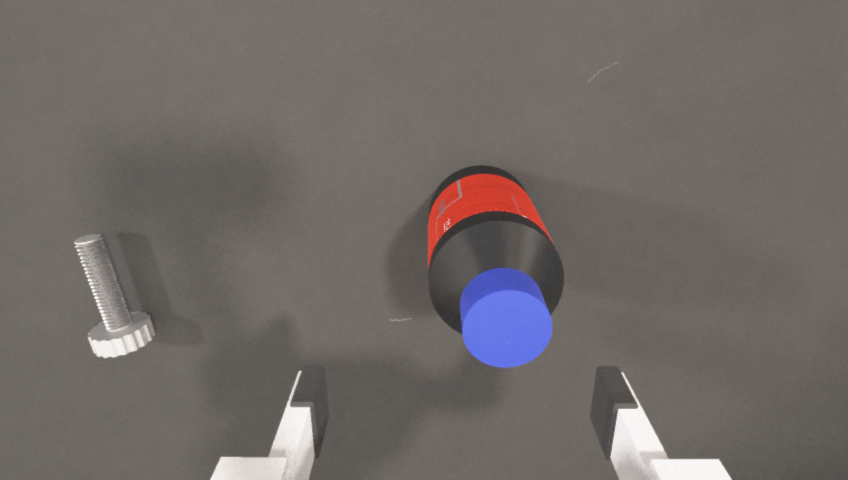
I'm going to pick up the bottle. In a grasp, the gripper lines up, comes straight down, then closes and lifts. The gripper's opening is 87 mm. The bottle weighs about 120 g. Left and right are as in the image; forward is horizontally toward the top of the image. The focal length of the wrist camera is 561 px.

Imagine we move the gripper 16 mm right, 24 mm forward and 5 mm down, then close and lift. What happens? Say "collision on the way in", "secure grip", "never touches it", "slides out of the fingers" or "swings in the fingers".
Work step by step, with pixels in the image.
Open fingertips: (374, 321) and (647, 322)
Their height above the table: 101 mm
Way in: clear.
The fingers overlap it by 4 mm from their tips.
Width at the pads: 27 mm
Once gripped, the pads press on it head-on.
Weight: about 120 g
Center of mass: (488, 252), 1 mm horizontally from the middle of where it's gripped
The pads can hold that.
Answer: secure grip

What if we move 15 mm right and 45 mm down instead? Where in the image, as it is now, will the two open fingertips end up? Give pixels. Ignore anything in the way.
(384, 320) and (600, 321)

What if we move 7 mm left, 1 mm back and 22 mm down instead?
(319, 354) and (557, 355)

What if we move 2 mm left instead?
(322, 391) and (587, 392)
